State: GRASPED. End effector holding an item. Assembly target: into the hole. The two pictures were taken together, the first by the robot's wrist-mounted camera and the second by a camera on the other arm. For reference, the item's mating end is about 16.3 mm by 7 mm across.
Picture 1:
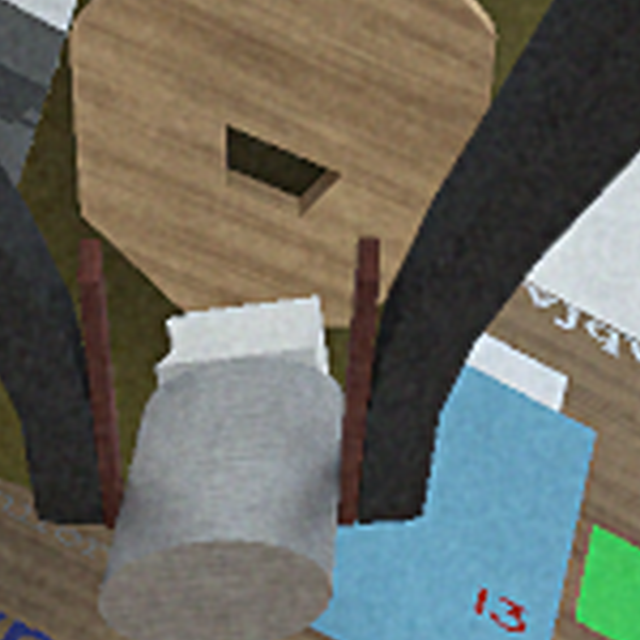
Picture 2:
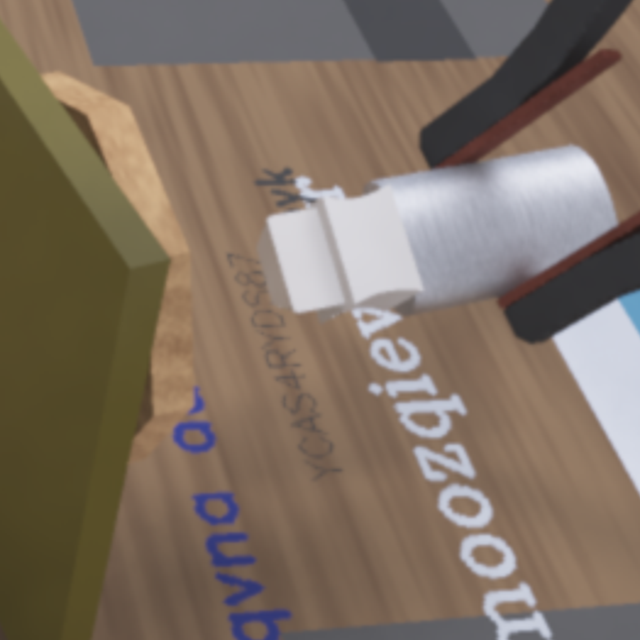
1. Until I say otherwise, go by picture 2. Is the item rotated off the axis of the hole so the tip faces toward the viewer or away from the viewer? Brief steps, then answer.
Tip at [272, 270]
50 mm back along its center line: [535, 220]
If it were straight, that would be at [523, 210]
The difference has a component of 9.7 px toward the viewer
At about 3.79 px/mm, that's 9.7 / 3.79 = 2.6 mm
Its rear end leans asin(2.6 / 50) = 3° that way, so its tip points away from the viewer
Answer: away

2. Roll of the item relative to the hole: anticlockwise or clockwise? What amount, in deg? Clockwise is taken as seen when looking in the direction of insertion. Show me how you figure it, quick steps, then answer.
Across its tip, its midline runs from [259, 227] to [285, 315]
Matched to the hole, that would run from [252, 240] to [293, 302]
So it's rolled about 31° anticlockwise
Answer: anticlockwise, 31°

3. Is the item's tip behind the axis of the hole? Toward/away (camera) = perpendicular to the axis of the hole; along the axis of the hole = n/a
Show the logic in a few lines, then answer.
Picture 2: tip at [272, 270], hole at [92, 288]
Picture 1: tip at [255, 331], hole at [274, 176]
Let g be the gap along the axis, d the offset away from picture 2's camera, and s the offset downward in picture 2
s ≈ 3.9 mm
In picture 2 it looks 28.9 mm out along the axis: 0.92 g - 0.39 d = 28.9
In picture 1 it looks 17.6 mm out along the axis: 0.37 g + 0.88 d + 0.31 s = 17.6
Solving: g = 33.4 mm, d = 4.6 mm
Answer: yes

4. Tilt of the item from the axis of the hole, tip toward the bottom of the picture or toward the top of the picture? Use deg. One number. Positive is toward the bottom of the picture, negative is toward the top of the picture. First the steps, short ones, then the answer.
Tip at [272, 270]
50 mm back along its center line: [535, 220]
If it were straight, that would be at [523, 210]
The difference has a component of 12.4 px toward the bottom of the picture
At about 5.85 px/mm, that's 12.4 / 5.85 = 2.1 mm
Its rear end leans asin(2.1 / 50) = 2° that way, so its tip points toward the top of the picture
Answer: -2

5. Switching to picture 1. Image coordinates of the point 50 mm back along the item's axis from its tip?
[223, 540]

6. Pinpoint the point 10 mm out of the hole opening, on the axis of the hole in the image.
[273, 206]

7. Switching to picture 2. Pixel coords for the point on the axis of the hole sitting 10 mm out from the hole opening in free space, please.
[150, 274]

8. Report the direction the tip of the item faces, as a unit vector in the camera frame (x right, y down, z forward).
[-0.94, 0.17, -0.28]

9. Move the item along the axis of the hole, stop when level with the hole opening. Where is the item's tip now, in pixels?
[86, 315]

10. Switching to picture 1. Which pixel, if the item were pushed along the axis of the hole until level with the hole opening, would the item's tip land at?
[258, 218]

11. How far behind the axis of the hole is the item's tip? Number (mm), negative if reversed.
+5.7

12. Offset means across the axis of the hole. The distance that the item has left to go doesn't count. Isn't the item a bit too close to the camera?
No

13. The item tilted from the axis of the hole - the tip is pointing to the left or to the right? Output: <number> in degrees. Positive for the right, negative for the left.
+3

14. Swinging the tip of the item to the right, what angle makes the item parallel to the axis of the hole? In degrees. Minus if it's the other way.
-3
